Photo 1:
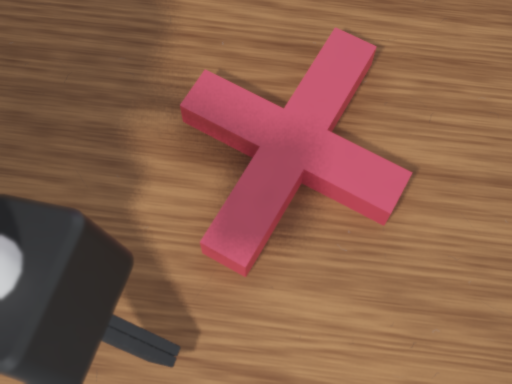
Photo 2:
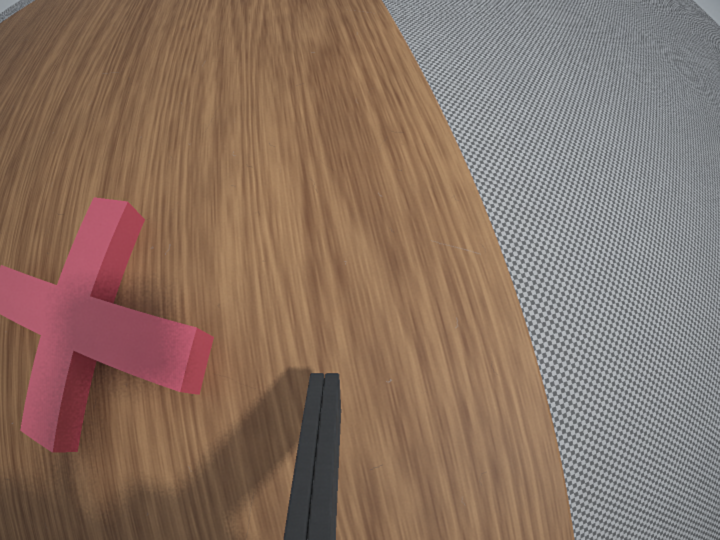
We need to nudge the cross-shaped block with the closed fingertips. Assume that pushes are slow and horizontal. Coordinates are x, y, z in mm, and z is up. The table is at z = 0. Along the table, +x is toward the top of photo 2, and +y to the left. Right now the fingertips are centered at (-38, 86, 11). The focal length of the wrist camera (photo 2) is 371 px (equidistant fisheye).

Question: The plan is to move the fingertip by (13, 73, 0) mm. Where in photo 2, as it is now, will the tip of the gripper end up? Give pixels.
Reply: (125, 337)

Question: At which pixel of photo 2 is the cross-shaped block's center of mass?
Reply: (76, 321)

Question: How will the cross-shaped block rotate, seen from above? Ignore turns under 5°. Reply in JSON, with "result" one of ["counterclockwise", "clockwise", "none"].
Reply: {"result": "none"}

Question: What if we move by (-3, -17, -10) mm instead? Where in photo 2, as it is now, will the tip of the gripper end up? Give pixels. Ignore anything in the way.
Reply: (382, 402)

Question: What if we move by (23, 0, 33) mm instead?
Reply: (316, 282)

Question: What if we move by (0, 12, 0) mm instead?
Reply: (288, 390)
